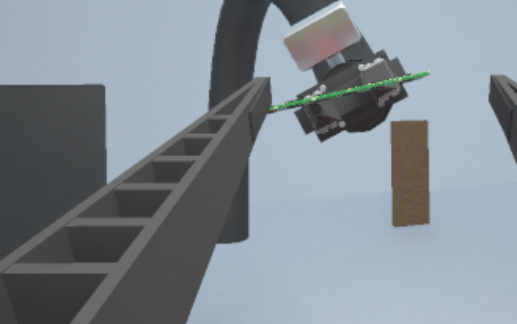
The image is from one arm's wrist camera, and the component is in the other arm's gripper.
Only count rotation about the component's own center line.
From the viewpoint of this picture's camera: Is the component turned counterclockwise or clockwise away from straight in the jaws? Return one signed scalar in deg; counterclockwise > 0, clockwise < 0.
-15
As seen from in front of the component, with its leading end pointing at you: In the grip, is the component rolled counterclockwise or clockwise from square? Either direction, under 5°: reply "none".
clockwise
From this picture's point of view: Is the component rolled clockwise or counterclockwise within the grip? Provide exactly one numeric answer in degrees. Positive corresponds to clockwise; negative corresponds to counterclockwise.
15
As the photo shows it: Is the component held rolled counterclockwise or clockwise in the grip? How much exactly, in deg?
15° clockwise
